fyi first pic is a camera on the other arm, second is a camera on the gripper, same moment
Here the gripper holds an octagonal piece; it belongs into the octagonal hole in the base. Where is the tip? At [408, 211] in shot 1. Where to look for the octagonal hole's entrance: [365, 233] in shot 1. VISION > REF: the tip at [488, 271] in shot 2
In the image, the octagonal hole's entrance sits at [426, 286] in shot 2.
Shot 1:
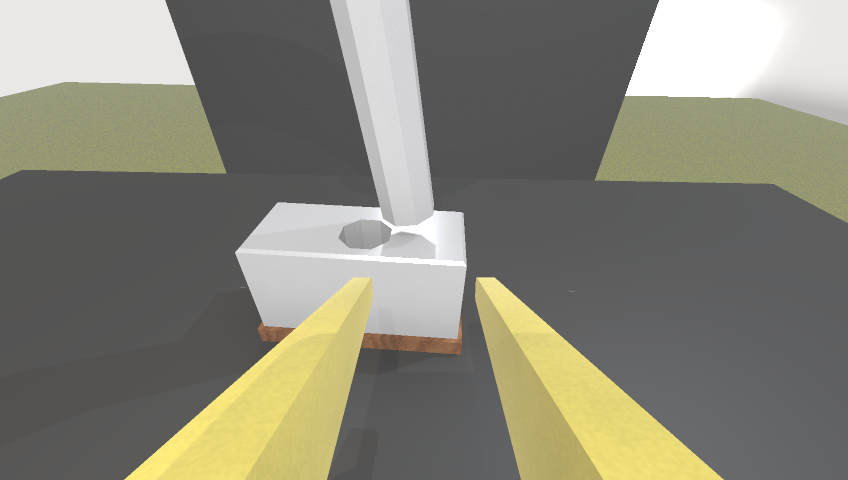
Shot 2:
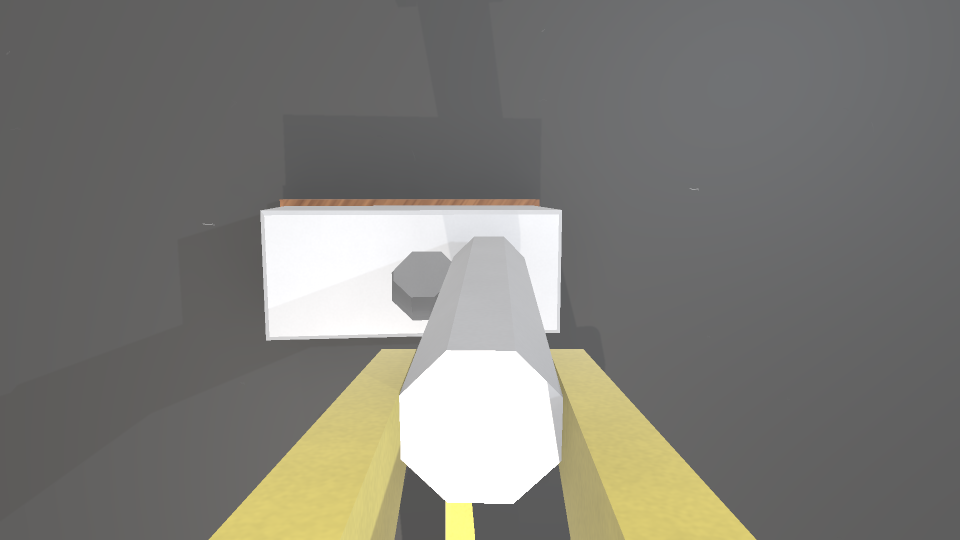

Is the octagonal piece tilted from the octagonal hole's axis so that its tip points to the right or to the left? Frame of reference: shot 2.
right

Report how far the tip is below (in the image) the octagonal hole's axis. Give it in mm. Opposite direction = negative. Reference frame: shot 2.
-5.7

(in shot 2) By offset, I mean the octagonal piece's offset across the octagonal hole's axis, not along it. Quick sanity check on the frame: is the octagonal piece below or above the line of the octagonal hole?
Above

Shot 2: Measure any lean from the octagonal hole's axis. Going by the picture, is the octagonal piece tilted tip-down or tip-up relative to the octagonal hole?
tip-up

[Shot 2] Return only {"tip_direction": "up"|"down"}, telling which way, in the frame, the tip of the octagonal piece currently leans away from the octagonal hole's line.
{"tip_direction": "up"}

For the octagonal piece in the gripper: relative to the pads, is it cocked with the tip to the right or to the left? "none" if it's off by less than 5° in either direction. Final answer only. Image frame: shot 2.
none
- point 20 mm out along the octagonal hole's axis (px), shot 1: [361, 193]
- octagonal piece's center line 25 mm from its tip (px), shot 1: [399, 158]
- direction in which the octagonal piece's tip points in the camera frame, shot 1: [0.12, 0.78, 0.62]
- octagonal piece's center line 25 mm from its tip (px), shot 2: [487, 288]
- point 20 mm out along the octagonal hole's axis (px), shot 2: [429, 296]
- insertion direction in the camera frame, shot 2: [-0.12, -0.14, 0.98]
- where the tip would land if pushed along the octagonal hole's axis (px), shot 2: [484, 267]
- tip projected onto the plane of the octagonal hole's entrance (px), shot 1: [408, 228]

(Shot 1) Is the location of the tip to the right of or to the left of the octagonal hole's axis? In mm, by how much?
19.6 mm right

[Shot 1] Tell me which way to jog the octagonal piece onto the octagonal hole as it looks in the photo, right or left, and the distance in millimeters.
Left, 19.6 millimeters
